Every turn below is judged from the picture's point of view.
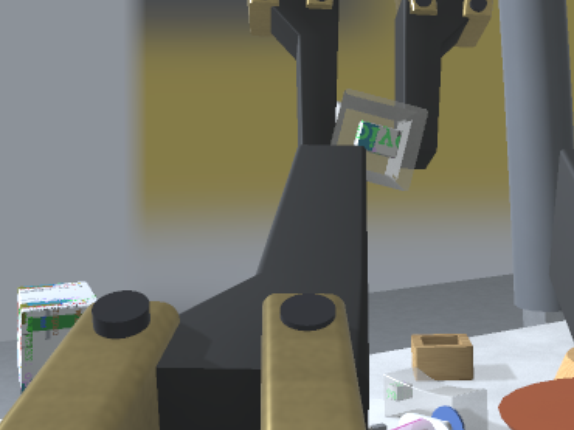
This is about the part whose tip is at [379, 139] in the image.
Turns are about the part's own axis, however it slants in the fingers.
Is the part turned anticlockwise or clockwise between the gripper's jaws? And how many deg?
12° clockwise
